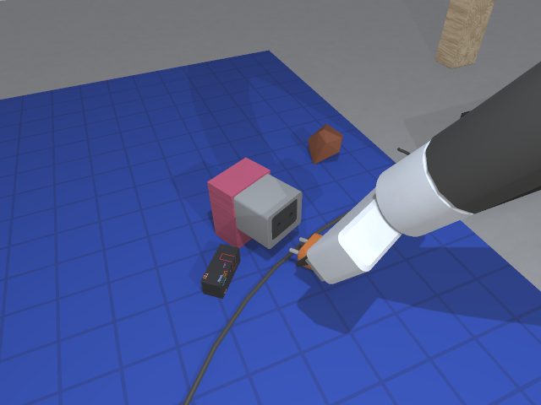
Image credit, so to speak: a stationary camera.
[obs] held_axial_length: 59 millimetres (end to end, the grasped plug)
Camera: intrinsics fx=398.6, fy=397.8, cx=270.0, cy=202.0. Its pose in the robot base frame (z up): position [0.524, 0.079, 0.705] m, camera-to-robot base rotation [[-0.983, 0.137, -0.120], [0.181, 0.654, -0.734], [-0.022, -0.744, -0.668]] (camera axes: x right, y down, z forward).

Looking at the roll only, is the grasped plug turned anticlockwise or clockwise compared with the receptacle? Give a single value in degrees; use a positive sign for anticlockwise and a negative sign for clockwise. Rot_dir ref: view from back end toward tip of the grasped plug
-1

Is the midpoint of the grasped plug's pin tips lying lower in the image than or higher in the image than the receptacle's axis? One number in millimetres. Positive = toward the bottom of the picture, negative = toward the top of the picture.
16.5

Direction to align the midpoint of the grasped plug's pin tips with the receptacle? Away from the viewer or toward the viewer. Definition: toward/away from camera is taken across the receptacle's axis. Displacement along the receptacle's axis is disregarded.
Toward

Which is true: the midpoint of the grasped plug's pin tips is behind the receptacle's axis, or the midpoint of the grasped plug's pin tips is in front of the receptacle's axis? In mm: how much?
28.3 mm behind

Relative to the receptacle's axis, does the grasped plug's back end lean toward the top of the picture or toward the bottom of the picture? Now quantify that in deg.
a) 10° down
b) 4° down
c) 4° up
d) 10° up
d

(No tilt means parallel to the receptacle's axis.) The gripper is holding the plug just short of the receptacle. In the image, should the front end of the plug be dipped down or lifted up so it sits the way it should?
up

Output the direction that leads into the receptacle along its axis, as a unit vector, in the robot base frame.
[0.61, -0.79, 0.00]

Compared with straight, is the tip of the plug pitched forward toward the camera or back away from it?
The tip is pitched back away from the camera.

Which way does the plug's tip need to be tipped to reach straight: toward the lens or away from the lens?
Toward the lens, by 5°.

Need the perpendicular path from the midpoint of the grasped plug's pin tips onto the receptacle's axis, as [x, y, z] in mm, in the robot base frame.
[3.0, 2.3, 32.5]

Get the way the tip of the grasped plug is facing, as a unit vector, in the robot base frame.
[0.68, -0.71, -0.17]

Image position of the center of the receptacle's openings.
[284, 219]

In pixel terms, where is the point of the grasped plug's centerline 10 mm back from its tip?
[303, 247]

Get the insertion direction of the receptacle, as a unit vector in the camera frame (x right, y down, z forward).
[-0.75, -0.43, 0.51]

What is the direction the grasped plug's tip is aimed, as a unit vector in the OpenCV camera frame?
[-0.79, -0.25, 0.56]

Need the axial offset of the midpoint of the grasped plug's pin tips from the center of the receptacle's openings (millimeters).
11.2

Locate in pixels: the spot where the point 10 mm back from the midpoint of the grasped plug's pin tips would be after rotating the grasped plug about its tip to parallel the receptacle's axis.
[302, 248]

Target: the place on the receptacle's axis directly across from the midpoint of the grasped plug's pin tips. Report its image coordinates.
[293, 224]

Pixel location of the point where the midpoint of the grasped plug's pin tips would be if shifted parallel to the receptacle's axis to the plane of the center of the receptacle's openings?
[287, 239]
